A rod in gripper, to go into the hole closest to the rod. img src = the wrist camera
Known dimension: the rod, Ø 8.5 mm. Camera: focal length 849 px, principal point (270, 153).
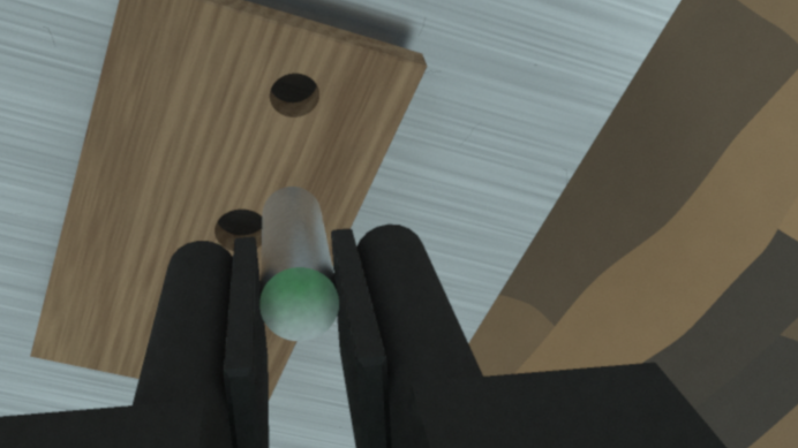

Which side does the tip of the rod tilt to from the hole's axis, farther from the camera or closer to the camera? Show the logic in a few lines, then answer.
Tip at (291, 214)
30 mm back along its center line: (298, 295)
If it were straight, that would be at (303, 370)
The difference has a component of 64.6 px closer to the camera
At about 6.52 px/mm, that's 64.6 / 6.52 = 9.9 mm
Its back end leans asin(9.9 / 30) = 19° that way, so its tip points farther from the camera
So: Farther

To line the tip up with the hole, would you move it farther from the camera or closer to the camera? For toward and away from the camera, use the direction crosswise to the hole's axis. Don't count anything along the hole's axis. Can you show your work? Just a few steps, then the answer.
Tip at (291, 214), hole at (294, 95)
Gap along the axis ≈ 40.1 mm
Pushed straight in, it lands at (281, 85)
Its miss has a component of 11.6 px closer to the camera
Scale that way ≈ 4.78 px/mm
Offset = 11.6 / 4.78 = 2.4 mm
So: Farther

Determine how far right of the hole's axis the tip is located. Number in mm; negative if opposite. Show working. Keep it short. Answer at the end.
Tip at (291, 214), hole at (294, 95)
Gap along the axis ≈ 40.1 mm
Pushed straight in, it lands at (281, 85)
Its miss has a component of 11.8 px left
Scale that way ≈ 5.41 px/mm
Offset = 11.8 / 5.41 = 2.2 mm
So: -2.2

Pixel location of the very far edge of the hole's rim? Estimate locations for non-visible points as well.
(296, 117)

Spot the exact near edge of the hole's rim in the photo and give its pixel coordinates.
(292, 73)

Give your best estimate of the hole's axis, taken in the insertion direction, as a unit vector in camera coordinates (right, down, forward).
[-0.02, -0.53, 0.85]

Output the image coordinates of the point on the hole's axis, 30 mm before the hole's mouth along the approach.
(303, 187)

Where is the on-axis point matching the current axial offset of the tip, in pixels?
(308, 226)
